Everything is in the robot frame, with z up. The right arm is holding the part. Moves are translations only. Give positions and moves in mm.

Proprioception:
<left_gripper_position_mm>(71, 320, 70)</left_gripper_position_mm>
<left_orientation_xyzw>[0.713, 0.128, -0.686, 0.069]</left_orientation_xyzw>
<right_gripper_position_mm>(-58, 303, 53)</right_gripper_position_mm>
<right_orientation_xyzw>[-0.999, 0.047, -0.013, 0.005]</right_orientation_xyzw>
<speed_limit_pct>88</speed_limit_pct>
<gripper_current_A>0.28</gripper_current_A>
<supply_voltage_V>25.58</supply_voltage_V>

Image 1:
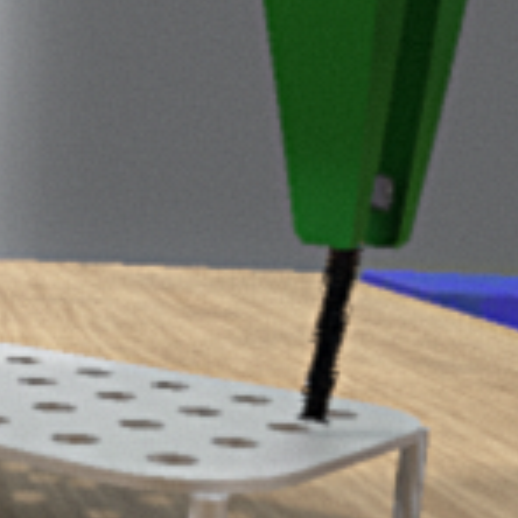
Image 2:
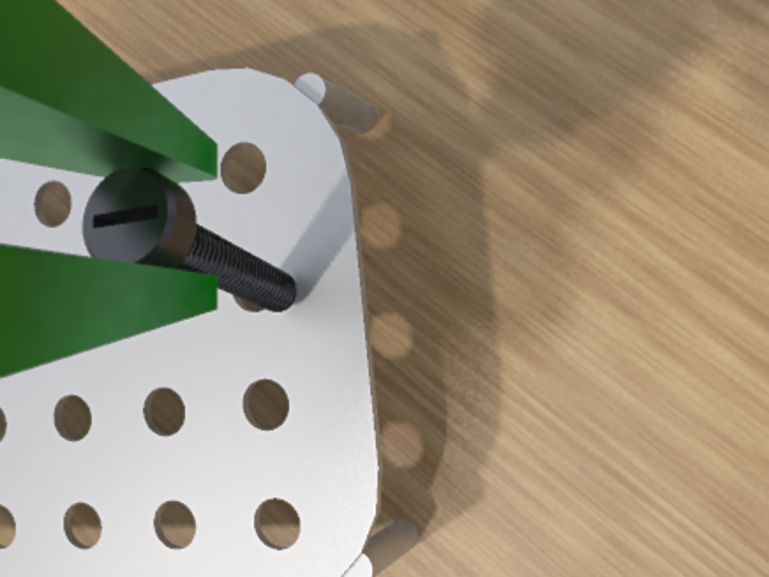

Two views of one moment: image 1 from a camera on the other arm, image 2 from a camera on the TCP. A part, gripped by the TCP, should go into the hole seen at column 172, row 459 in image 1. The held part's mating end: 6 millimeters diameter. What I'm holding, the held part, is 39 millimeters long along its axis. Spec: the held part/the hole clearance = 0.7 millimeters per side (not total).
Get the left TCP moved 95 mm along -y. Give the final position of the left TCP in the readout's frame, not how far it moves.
(71, 225, 70)
